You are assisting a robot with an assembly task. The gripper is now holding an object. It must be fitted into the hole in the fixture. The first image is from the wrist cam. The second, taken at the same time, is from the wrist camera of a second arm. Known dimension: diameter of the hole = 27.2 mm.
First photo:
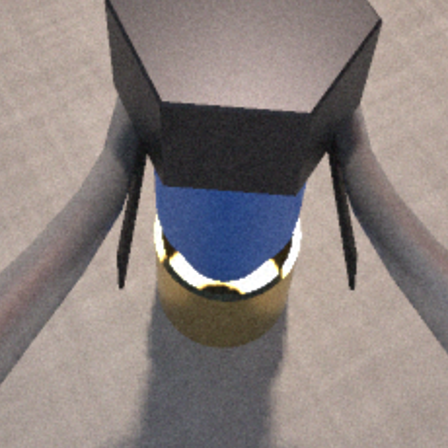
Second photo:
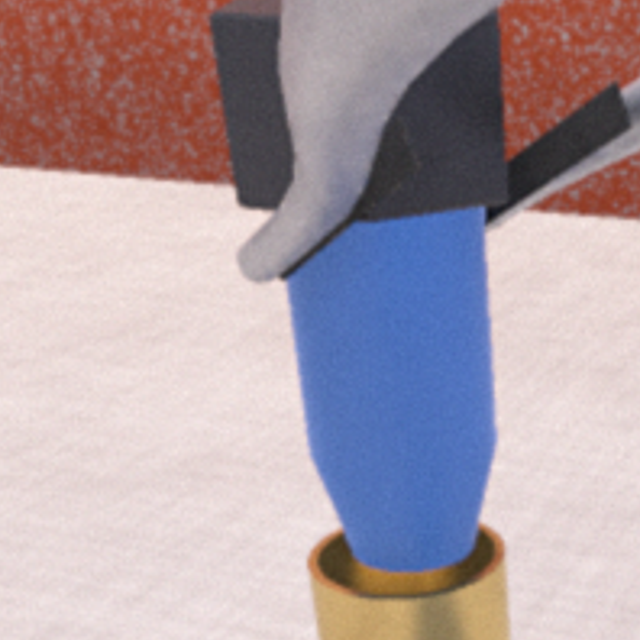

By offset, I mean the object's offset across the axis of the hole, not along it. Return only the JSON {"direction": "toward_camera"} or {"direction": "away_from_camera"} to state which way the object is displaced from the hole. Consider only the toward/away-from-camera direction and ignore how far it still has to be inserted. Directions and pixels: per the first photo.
{"direction": "toward_camera"}
